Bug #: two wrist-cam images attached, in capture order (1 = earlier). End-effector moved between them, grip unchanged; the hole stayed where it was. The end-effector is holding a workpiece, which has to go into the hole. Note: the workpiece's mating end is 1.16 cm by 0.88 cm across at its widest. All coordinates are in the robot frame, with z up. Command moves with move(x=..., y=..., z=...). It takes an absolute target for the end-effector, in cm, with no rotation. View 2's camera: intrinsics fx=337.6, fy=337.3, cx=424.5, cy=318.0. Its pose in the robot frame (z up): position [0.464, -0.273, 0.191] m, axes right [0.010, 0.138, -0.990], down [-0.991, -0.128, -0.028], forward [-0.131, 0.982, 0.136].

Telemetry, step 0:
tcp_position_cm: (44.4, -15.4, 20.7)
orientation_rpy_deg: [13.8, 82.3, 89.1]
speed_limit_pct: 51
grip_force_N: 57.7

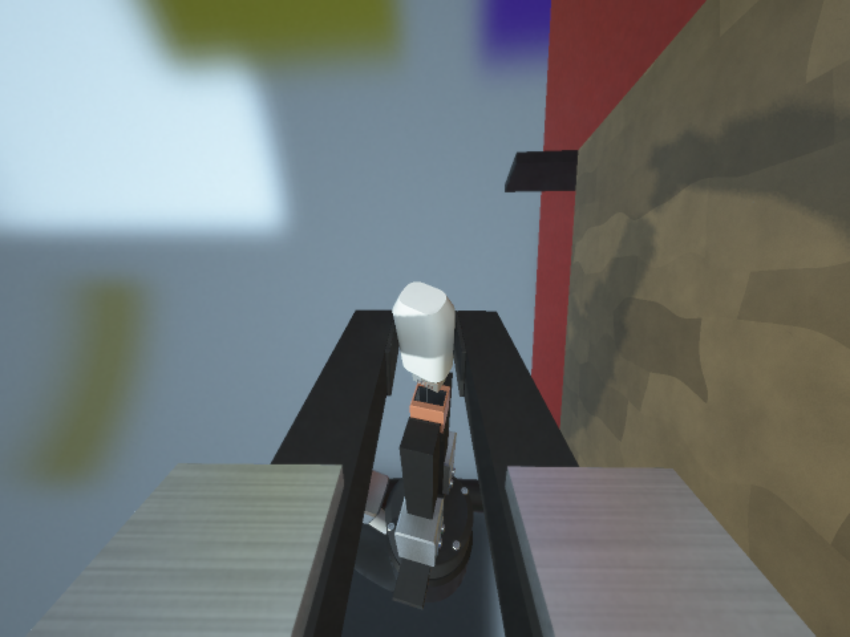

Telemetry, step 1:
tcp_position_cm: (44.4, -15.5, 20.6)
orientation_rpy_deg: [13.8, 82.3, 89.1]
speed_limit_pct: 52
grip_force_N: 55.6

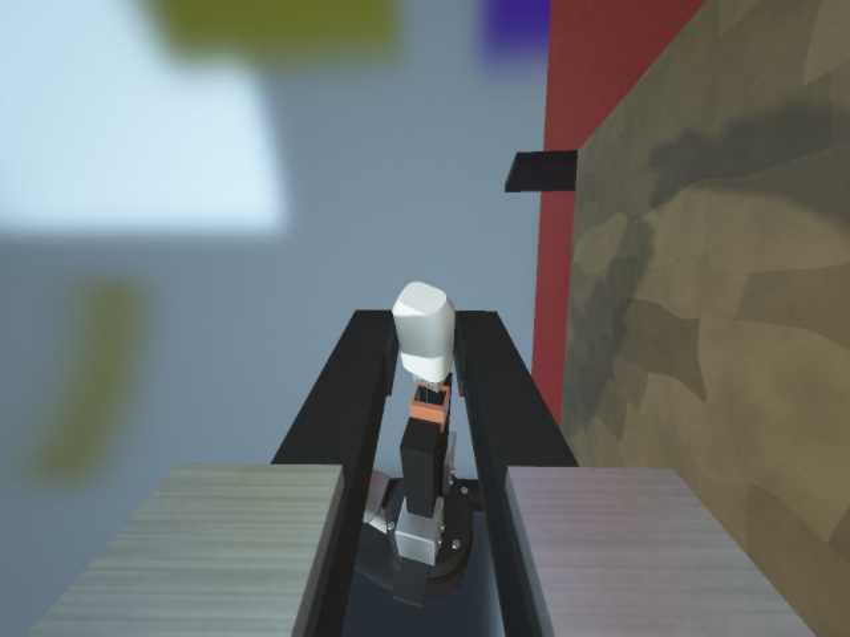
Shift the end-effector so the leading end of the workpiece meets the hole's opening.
move(x=43.4, y=-14.7, z=20.6)

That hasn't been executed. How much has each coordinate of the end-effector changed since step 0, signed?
(0.0, -0.1, -0.1)
